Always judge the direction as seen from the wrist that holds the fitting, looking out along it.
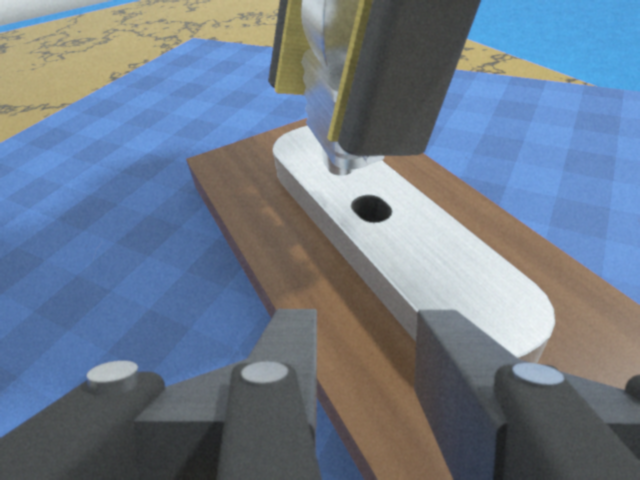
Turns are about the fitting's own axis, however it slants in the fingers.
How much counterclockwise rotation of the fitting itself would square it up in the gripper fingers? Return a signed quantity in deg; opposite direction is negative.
+7.1
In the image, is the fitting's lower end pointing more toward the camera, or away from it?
away
